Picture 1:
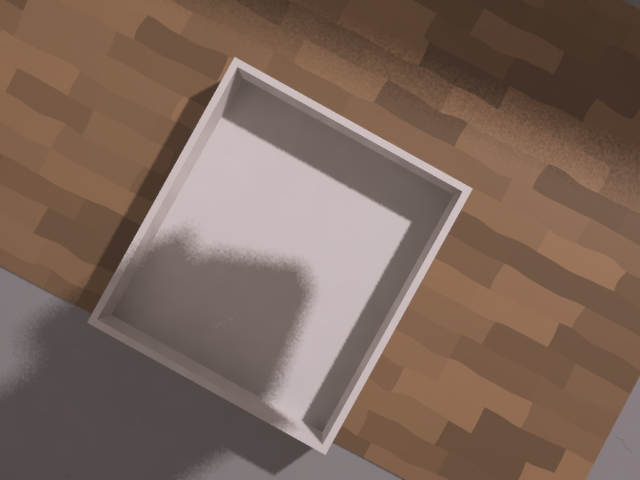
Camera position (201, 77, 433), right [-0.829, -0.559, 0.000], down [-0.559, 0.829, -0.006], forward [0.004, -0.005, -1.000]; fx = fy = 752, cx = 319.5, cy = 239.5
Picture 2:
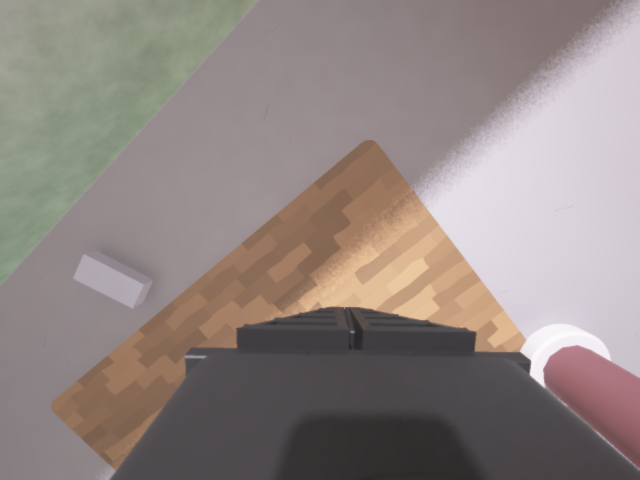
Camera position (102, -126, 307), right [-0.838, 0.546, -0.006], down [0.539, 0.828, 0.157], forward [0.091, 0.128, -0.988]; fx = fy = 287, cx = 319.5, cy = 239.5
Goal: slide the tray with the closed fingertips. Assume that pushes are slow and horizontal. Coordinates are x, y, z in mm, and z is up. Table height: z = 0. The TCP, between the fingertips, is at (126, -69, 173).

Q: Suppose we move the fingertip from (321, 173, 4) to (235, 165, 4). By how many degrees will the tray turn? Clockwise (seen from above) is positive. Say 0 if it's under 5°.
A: -29
